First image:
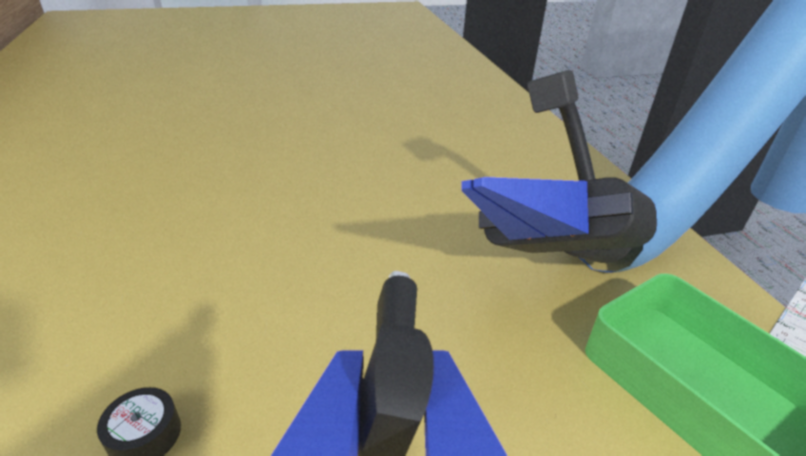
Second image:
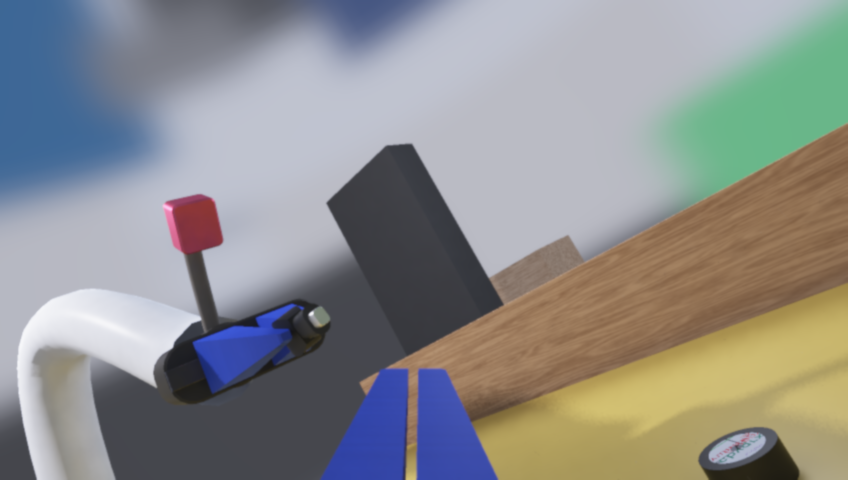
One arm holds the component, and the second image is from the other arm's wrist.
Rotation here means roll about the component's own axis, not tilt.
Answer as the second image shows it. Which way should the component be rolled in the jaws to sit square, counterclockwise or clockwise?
Clockwise
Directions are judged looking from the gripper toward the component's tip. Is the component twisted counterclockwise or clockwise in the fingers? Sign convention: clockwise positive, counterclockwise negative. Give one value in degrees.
15
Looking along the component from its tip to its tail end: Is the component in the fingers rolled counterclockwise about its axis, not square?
Yes
